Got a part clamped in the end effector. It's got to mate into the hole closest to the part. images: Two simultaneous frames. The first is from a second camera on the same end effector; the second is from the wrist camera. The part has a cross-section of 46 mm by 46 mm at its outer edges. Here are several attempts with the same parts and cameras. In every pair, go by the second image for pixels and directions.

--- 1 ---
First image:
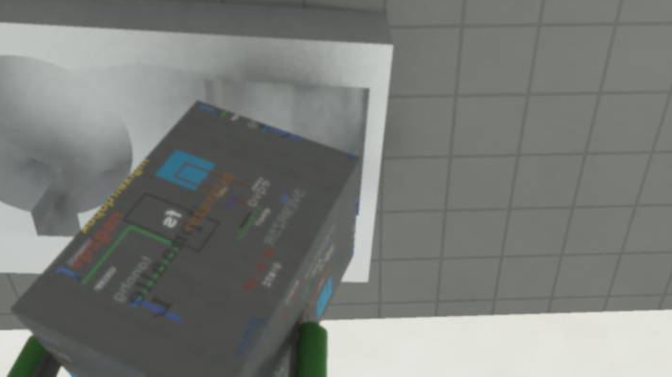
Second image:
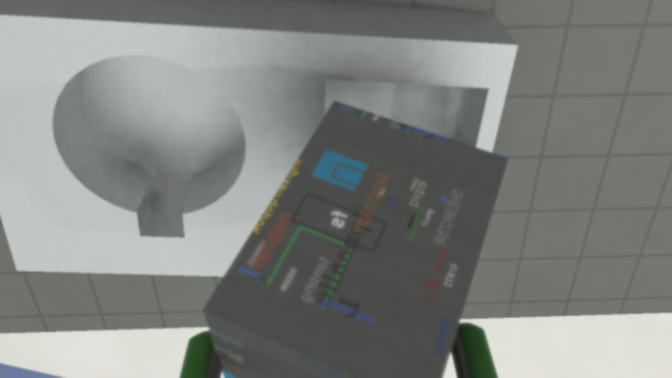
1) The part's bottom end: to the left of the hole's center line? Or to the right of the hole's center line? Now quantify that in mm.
Right, 0.7 mm
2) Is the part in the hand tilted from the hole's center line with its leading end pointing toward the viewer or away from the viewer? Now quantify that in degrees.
Toward, 10°
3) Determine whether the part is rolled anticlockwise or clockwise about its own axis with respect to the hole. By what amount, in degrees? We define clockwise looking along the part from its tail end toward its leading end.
Clockwise, 2°
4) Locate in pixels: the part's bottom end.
(407, 183)
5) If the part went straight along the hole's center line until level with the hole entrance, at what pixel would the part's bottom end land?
(399, 145)

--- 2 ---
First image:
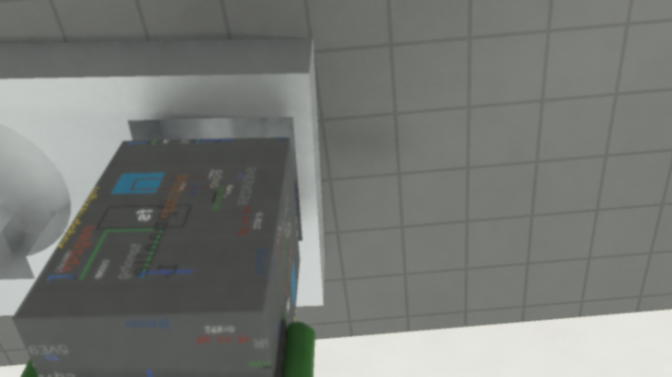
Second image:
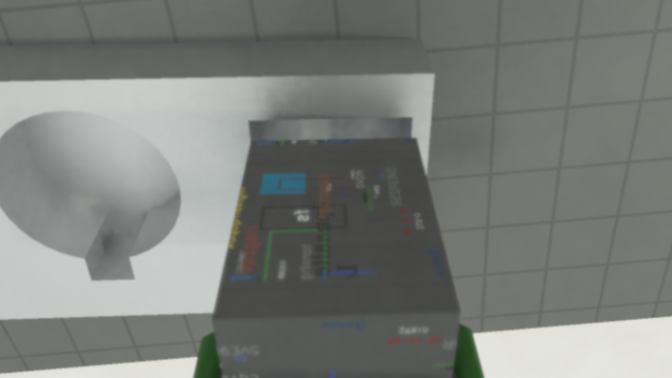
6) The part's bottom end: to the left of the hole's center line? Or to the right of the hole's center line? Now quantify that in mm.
Right, 0.8 mm
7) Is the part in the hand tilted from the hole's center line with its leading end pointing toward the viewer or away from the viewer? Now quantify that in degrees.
0°
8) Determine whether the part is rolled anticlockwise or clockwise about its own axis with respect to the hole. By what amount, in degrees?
0°
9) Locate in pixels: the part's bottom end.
(335, 204)
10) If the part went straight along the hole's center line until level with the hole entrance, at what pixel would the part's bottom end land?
(334, 185)

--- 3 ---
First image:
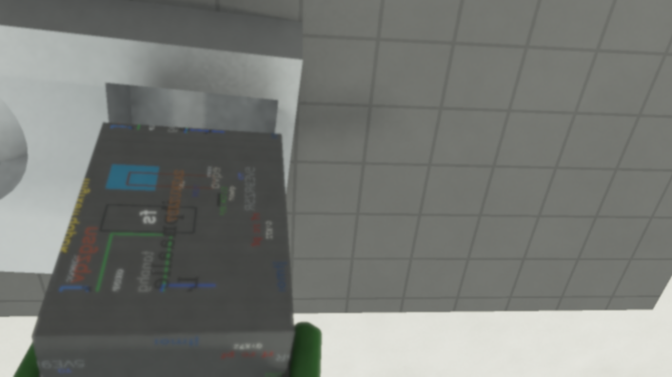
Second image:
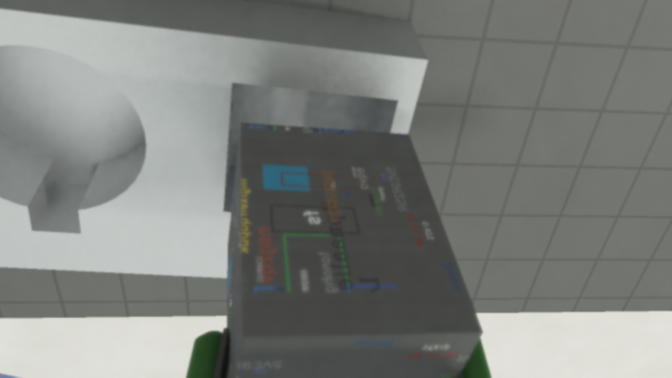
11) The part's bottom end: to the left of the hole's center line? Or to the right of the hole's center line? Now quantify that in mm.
Right, 1.8 mm
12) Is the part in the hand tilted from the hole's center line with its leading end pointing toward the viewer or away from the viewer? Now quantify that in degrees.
Toward, 4°
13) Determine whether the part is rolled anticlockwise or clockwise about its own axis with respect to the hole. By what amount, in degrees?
Clockwise, 1°
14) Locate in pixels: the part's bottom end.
(313, 190)
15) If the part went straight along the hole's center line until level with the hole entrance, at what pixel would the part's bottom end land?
(312, 163)

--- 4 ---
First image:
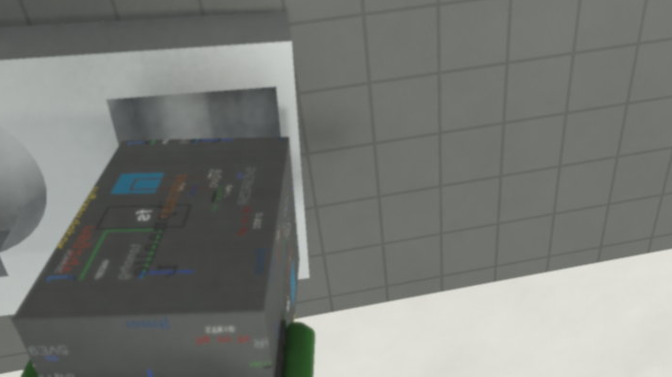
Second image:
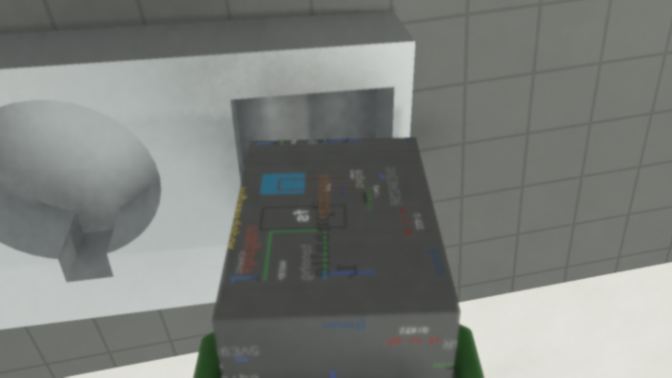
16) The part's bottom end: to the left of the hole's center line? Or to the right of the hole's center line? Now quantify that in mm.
Right, 2.5 mm
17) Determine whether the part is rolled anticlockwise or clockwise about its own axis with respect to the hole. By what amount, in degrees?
0°
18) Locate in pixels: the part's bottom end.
(334, 204)
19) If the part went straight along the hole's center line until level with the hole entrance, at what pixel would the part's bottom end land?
(328, 178)

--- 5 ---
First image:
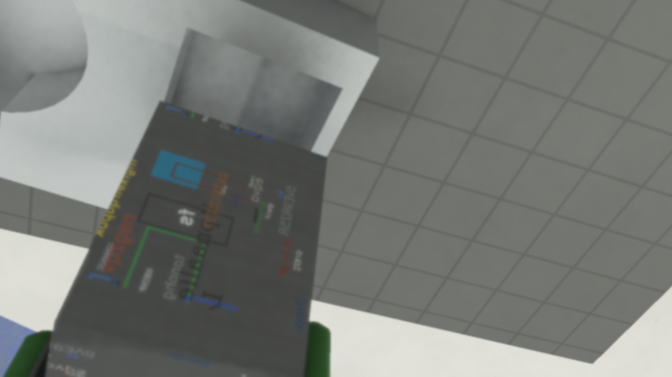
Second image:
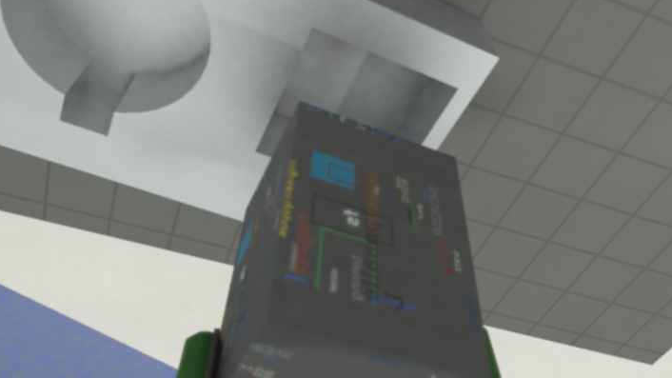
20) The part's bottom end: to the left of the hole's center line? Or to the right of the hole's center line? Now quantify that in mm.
Left, 2.6 mm
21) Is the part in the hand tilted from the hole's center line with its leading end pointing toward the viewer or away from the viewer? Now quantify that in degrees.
Toward, 6°
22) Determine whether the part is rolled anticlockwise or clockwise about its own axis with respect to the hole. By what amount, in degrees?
Anticlockwise, 1°
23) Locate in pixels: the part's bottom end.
(345, 183)
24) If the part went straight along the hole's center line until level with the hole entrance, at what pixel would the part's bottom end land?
(345, 140)

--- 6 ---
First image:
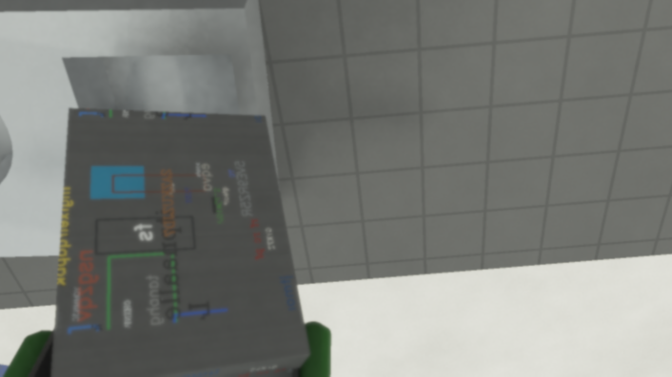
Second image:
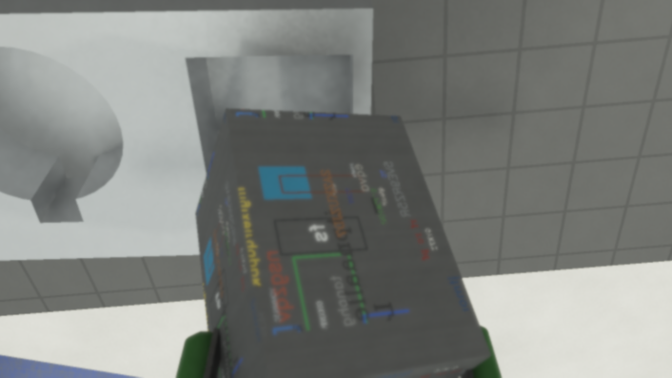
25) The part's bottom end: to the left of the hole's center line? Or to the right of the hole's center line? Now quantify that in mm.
Right, 6.2 mm
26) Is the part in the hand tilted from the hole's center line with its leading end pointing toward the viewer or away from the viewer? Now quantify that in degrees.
Toward, 18°
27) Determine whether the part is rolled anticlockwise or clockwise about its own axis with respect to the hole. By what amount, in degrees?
Clockwise, 18°
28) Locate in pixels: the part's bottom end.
(293, 165)
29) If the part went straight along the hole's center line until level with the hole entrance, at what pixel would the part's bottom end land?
(296, 119)
